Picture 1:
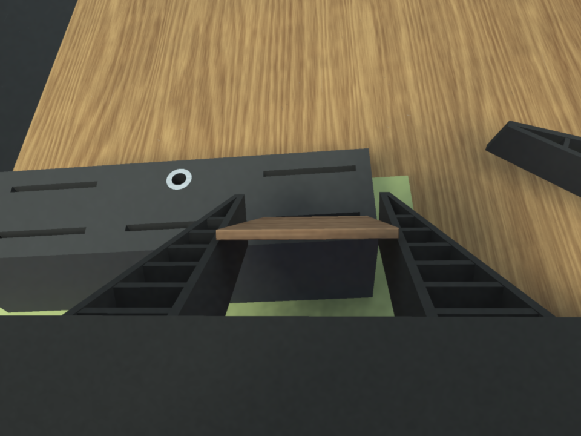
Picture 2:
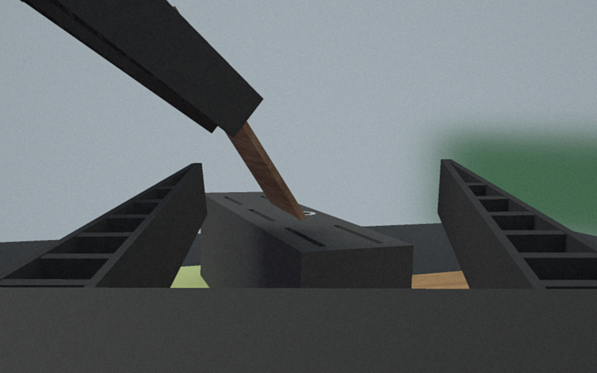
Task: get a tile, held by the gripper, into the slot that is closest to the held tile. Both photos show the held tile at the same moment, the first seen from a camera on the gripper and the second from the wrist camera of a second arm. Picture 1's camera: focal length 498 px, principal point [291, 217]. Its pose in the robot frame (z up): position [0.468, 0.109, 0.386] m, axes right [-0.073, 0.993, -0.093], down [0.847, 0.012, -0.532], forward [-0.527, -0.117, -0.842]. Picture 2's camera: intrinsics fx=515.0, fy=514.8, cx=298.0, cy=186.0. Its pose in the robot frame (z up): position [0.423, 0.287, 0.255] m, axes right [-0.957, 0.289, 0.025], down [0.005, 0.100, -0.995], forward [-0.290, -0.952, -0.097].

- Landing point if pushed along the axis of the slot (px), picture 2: [286, 238]
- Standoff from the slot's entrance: 11 mm
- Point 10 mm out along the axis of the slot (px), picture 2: [303, 211]
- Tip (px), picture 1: [315, 219]
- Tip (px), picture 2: [287, 209]
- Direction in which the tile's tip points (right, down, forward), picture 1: [0.07, -0.03, 1.00]
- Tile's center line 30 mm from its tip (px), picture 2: [246, 145]
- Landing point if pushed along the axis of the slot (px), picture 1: [316, 234]
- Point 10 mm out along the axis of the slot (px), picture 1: [309, 204]
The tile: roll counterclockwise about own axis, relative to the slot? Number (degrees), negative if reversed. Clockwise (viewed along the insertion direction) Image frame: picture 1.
-2
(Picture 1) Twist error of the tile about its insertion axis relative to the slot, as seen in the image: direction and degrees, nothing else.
clockwise 2°
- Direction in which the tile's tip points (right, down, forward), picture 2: [0.50, 0.82, 0.29]
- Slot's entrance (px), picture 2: [303, 236]
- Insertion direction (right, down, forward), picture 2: [-0.02, 0.99, 0.10]
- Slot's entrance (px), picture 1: [310, 218]
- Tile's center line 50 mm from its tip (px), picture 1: [311, 226]
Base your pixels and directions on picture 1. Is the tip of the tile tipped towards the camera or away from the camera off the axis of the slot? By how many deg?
Away, 34°
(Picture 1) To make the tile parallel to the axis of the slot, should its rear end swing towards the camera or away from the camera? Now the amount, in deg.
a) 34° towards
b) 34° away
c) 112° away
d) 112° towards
b
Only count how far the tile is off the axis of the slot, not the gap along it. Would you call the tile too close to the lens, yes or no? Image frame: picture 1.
Yes
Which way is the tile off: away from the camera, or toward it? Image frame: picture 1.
toward
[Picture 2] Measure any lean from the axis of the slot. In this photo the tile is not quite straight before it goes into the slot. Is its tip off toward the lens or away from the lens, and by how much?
Away from the lens, 14°
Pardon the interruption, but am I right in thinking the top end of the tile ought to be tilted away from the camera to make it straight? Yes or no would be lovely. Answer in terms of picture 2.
Yes
